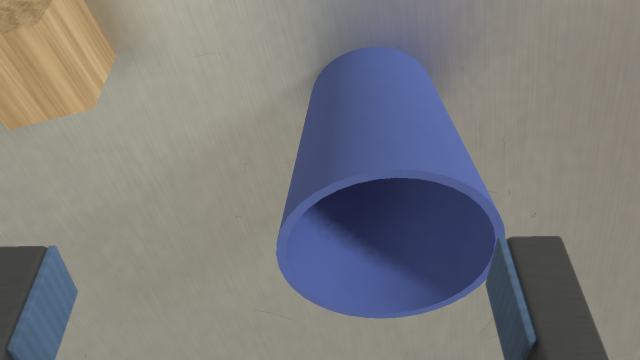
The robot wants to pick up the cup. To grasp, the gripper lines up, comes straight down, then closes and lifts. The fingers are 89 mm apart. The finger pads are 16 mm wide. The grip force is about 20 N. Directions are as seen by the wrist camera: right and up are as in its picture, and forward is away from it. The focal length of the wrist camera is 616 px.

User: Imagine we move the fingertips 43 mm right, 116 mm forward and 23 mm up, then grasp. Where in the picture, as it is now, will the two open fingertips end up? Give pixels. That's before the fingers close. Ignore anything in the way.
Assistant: [293, 169] and [517, 164]

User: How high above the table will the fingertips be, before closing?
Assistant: 53 mm

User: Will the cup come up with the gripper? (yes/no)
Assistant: no
